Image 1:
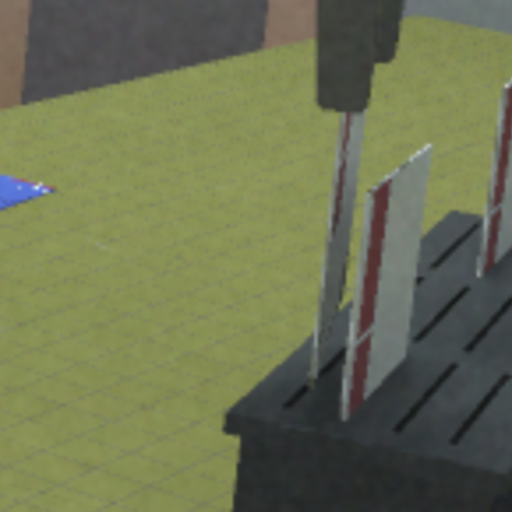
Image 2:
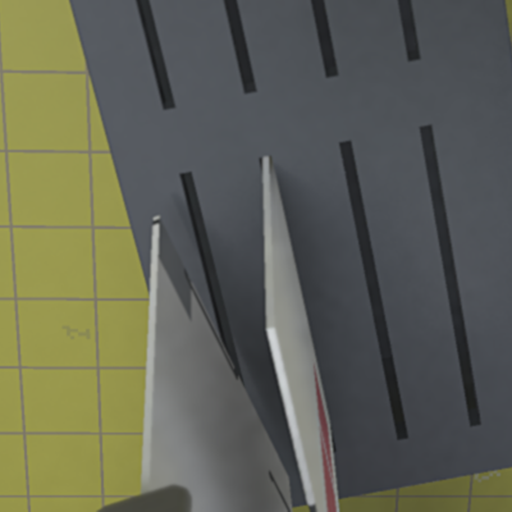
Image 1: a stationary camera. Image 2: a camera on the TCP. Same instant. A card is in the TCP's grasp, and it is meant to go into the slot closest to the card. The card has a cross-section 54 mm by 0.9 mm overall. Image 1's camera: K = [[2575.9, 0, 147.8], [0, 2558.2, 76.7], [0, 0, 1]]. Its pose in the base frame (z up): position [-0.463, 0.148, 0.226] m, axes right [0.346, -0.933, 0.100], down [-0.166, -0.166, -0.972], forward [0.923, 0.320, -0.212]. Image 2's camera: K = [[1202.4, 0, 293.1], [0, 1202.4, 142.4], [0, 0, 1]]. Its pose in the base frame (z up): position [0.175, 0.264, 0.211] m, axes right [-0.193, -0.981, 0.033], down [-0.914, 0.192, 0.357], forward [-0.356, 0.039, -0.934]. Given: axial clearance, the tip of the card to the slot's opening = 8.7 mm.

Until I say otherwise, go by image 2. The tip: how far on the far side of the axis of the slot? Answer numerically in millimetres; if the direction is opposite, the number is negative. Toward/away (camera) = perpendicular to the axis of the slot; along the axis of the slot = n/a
0
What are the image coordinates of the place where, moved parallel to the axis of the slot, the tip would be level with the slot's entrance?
[226, 327]
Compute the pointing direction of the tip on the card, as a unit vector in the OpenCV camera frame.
[-0.08, -0.45, 0.89]
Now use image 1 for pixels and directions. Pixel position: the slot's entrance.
[320, 374]
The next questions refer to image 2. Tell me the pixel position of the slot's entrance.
[223, 326]
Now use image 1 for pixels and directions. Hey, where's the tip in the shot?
[326, 338]
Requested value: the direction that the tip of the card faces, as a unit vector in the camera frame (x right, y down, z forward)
[-0.09, 0.94, 0.32]
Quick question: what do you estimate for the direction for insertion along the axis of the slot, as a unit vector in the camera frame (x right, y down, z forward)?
[-0.10, 0.97, 0.21]
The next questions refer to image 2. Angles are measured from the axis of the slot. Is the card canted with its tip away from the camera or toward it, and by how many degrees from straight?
Tip toward the camera, 6°
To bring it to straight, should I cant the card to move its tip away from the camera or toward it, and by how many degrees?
Tip away from the camera, 6°
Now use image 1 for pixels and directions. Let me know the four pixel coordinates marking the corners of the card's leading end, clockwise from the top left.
[339, 295], [343, 296], [312, 385], [308, 384]
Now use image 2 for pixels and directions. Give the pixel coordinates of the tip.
[225, 355]
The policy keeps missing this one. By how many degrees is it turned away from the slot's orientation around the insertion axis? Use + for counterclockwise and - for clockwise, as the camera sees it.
9°
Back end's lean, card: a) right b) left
a
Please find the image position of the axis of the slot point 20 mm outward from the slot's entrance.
[220, 395]
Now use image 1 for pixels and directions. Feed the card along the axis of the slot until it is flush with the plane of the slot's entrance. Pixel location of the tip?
[322, 374]
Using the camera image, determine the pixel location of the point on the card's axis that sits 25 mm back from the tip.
[338, 237]
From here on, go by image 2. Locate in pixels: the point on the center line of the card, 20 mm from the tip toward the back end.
[229, 441]
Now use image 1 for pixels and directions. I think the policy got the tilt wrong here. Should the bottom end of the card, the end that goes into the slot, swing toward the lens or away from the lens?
toward
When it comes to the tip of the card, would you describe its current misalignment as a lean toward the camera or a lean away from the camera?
Away
